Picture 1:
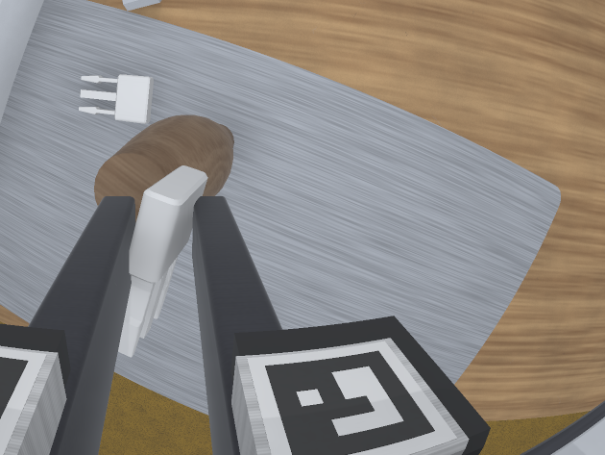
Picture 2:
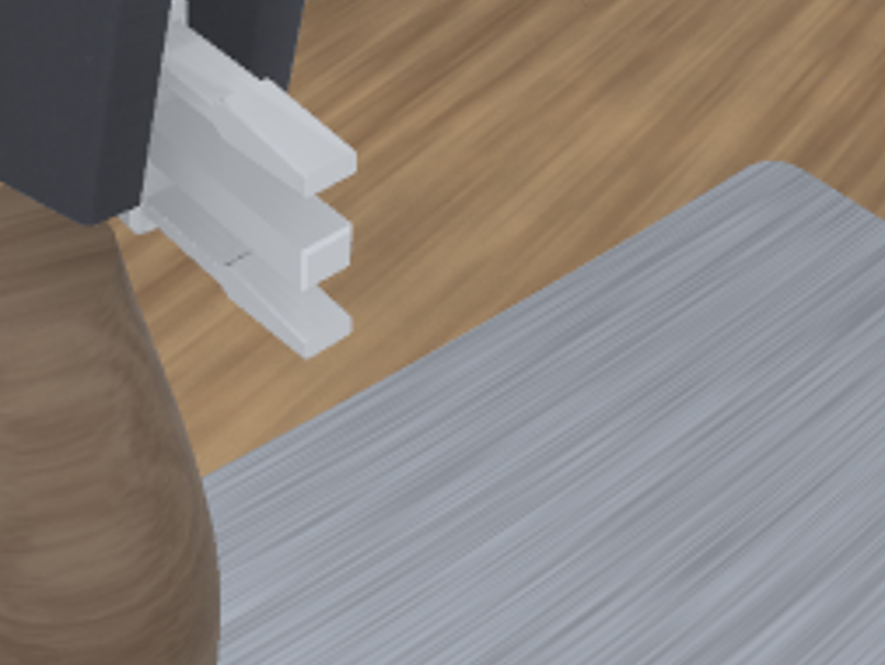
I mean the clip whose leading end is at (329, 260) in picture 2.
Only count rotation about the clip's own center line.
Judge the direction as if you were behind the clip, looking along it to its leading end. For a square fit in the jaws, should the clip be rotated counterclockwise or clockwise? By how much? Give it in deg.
counterclockwise, 18°
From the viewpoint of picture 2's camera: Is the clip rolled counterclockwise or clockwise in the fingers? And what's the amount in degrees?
counterclockwise, 18°
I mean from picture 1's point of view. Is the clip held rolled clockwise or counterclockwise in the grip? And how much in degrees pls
clockwise, 18°
